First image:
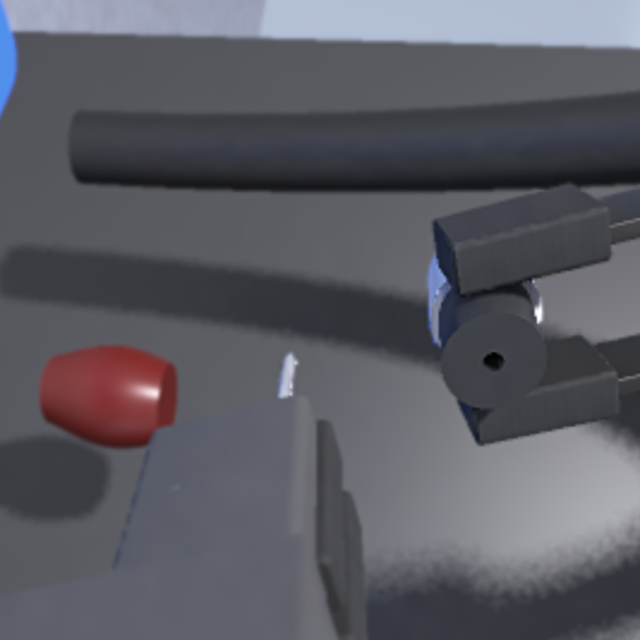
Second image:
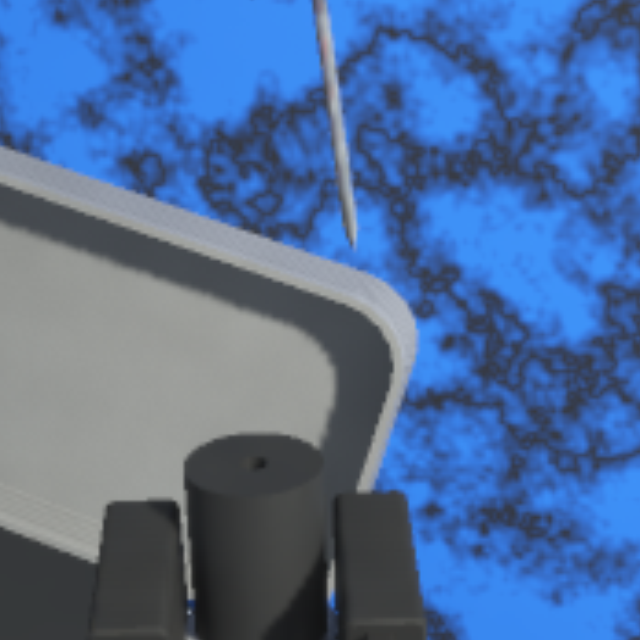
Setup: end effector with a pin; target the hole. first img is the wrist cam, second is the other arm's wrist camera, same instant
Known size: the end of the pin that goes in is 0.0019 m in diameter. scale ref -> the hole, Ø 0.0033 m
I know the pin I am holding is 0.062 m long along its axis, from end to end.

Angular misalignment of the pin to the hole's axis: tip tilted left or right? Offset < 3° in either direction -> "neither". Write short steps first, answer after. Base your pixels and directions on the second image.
Tip at [353, 249]
30 mm back along its center line: [321, 16]
If it were straight, that would be at [349, 13]
The difference has a component of 28.1 px left
At about 8.31 px/mm, that's 28.1 / 8.31 = 3.4 mm
Its rear end leans asin(3.4 / 30) = 7° that way, so its tip points right
Final answer: right
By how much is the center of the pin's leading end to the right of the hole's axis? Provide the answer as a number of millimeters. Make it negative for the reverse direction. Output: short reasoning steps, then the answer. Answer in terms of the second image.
Tip at [353, 249], hole at [253, 463]
Gap along the axis ≈ 16.0 mm
Pushed straight in, it lands at [355, 362]
Its miss has a component of 104.5 px right
Scale that way ≈ 8.0 px/mm
Offset = 104.5 / 8.0 = 13.1 mm
Final answer: +13.1
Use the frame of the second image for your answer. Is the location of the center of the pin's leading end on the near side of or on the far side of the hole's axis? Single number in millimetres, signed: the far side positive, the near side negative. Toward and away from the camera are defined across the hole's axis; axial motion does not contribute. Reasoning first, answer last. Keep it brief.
The second image: tip at [353, 249], hole at [253, 463]
The first image: tip at [290, 353], hole at [493, 362]
Let g be the gap along the axis, d the offset away from the second image's camera, and s the offset to the right in the second image
s ≈ 13.1 mm
In the second image it looks 27.1 mm out along the axis: 0.89 g + 0.45 d - 0.02 s = 27.1
In the first image it looks -27.8 mm across the axis (right is positive): -1.0 d + 0.07 s = -27.8
Solving: g = 16.2 mm, d = 28.7 mm
Final answer: +28.7
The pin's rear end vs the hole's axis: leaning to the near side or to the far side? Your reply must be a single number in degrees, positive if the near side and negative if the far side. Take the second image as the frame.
+1
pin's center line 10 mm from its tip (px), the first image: [285, 386]
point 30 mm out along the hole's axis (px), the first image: [508, 445]
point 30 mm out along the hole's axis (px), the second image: [240, 214]
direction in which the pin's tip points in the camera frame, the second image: [0.14, 0.89, 0.43]
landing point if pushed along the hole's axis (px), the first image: [301, 318]
